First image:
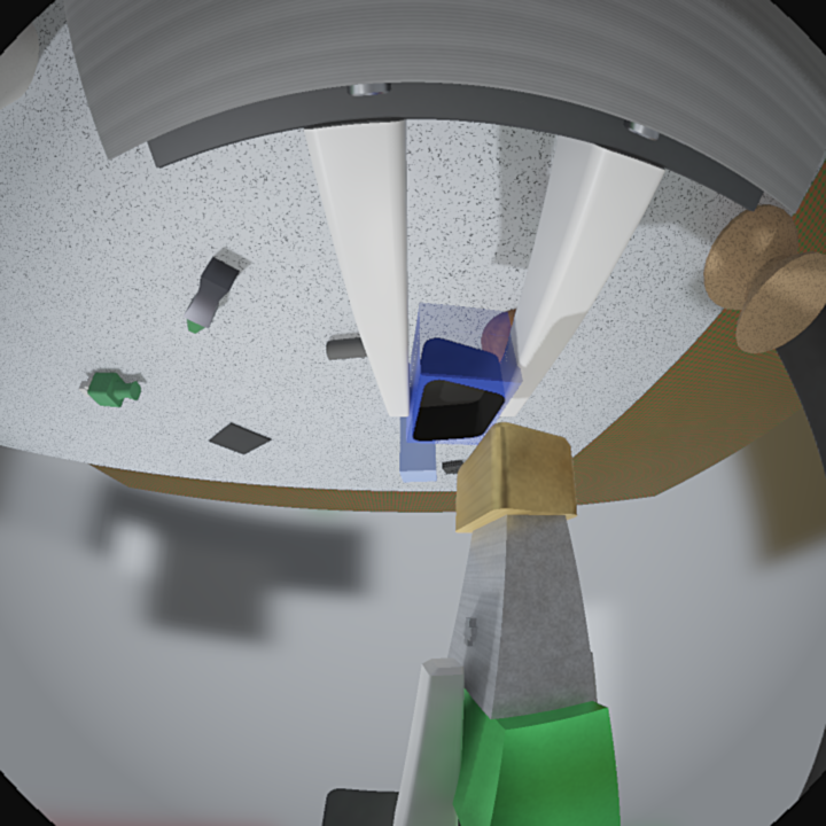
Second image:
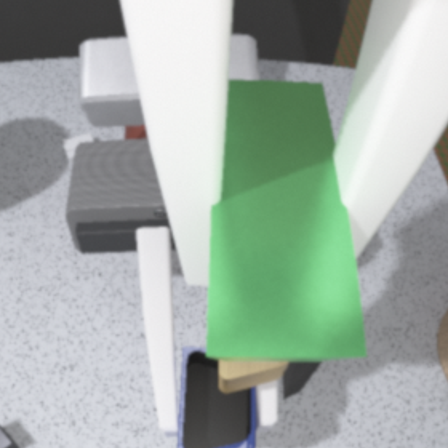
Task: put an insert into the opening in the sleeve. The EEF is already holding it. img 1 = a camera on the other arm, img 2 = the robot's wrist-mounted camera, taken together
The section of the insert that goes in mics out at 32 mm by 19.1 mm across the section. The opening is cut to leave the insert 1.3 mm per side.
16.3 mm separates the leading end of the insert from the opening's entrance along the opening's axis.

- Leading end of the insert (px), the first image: [512, 454]
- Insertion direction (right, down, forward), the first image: [0.00, -0.88, 0.48]
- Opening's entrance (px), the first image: [456, 417]
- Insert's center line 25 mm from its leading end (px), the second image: [258, 308]

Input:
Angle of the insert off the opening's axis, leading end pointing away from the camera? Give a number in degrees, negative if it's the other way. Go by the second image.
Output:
3.0

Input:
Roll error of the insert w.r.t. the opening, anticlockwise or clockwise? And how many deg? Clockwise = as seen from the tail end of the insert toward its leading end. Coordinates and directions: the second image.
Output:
0.0 deg
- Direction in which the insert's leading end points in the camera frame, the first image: [0.07, -0.89, 0.45]
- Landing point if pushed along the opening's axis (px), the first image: [503, 391]
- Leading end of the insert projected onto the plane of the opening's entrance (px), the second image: [245, 361]

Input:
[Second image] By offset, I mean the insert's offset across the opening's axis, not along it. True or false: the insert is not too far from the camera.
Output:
False

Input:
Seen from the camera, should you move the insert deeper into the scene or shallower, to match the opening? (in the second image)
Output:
Shallower
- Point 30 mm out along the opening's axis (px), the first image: [462, 527]
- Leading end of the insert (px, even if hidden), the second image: [251, 342]
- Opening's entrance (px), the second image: [218, 401]
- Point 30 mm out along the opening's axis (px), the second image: [225, 371]
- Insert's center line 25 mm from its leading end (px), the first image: [513, 568]

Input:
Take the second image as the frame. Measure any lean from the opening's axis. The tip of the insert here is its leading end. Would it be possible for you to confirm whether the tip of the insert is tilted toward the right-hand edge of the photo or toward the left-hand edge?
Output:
It is tilted toward the right-hand edge.
